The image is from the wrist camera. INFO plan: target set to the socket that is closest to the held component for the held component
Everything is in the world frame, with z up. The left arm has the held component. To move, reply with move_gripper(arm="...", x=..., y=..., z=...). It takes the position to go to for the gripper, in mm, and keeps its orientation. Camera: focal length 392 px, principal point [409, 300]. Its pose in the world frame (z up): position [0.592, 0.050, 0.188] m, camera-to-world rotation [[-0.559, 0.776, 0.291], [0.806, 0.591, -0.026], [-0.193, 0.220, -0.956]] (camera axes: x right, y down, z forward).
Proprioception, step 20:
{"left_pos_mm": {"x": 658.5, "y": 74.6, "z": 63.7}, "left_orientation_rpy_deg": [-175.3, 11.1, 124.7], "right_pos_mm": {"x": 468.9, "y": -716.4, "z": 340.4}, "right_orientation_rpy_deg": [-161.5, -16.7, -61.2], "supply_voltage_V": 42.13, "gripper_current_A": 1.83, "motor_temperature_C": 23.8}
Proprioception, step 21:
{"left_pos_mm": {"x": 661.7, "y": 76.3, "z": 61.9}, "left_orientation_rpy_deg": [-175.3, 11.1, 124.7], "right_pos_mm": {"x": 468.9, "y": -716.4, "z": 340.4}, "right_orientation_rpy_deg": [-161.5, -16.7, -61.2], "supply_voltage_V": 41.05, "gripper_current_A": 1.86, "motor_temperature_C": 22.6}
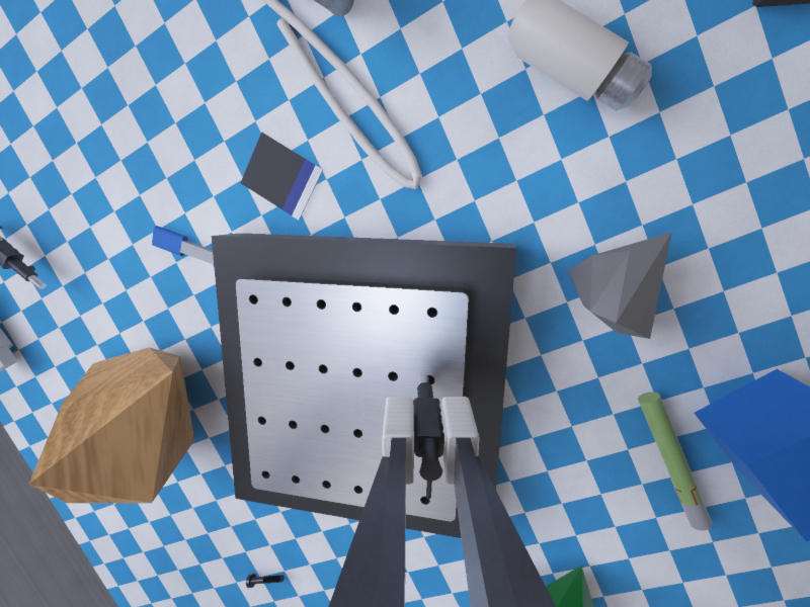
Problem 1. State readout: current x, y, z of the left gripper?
{"x": 661.7, "y": 76.3, "z": 61.9}
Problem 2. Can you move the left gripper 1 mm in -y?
move_gripper(arm="left", x=661.7, y=75.3, z=61.9)
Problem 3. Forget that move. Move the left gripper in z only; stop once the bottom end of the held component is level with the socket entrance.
move_gripper(arm="left", x=661.7, y=76.3, z=61.4)
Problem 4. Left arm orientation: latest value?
[-175.3, 11.1, 124.7]
